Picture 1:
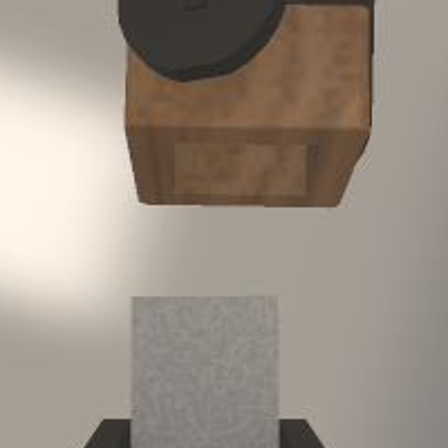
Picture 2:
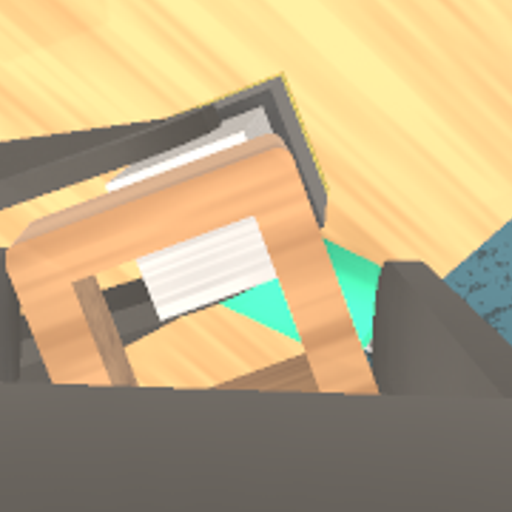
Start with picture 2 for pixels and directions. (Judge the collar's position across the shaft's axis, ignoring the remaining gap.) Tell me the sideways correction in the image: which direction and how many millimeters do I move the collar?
Left, 1.8 mm
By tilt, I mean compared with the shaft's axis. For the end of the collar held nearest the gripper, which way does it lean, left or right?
right
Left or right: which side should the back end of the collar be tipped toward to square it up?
Left
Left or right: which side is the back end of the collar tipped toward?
Right
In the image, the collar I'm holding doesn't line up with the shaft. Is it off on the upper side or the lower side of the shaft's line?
lower
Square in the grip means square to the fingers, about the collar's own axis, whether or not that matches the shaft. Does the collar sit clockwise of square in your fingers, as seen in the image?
No
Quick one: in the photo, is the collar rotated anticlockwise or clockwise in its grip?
It's rotated anticlockwise in its grip.
